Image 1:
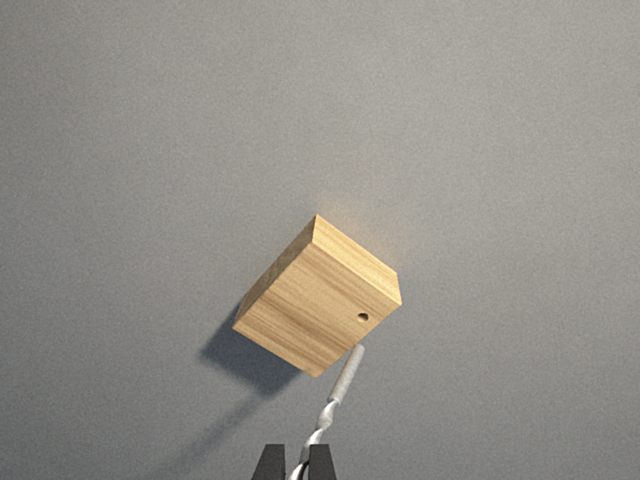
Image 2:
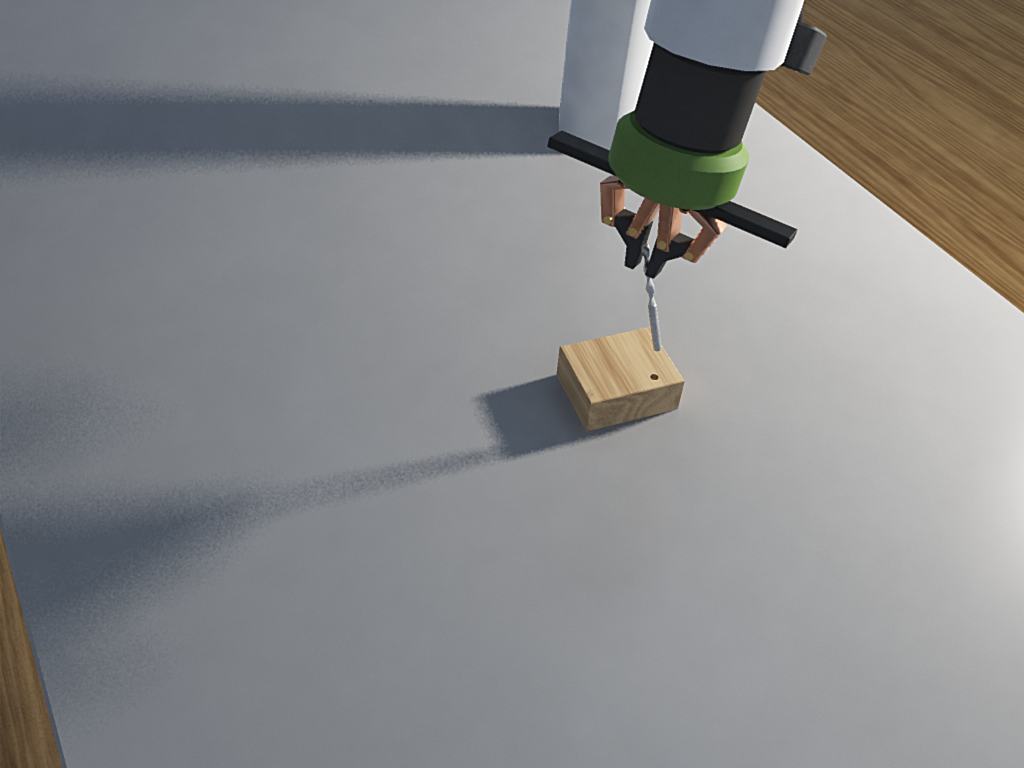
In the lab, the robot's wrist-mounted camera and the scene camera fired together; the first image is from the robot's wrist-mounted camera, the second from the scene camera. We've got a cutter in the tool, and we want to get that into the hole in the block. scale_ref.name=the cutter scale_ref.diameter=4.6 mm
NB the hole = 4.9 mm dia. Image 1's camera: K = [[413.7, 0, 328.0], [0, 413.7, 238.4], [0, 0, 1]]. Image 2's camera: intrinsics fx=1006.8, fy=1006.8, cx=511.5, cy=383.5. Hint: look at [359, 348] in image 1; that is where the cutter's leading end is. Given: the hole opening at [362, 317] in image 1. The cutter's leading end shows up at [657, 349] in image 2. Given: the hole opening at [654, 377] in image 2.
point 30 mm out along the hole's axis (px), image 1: [365, 370]
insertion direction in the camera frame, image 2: [-0.05, 0.68, 0.73]
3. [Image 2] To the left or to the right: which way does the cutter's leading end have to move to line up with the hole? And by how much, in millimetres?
1.5 mm right
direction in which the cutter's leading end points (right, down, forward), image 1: [0.36, -0.38, 0.86]
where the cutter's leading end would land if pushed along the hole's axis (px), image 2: [652, 374]
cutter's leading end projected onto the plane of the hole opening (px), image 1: [358, 314]
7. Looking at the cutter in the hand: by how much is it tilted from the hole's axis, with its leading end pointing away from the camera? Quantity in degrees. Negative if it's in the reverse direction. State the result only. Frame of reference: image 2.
-10
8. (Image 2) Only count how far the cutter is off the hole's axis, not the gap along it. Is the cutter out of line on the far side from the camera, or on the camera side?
On the far side from the camera, 1.8 mm.
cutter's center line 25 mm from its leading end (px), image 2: [652, 311]
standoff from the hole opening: 20.0 mm
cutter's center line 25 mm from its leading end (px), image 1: [337, 394]
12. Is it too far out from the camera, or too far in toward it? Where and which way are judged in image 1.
Too far in toward the camera, 1.4 mm.
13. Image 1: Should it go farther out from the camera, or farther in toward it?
Farther out from the camera, 1.4 mm.
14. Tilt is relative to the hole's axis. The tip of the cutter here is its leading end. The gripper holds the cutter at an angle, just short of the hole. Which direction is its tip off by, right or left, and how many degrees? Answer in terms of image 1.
Right, 18 degrees
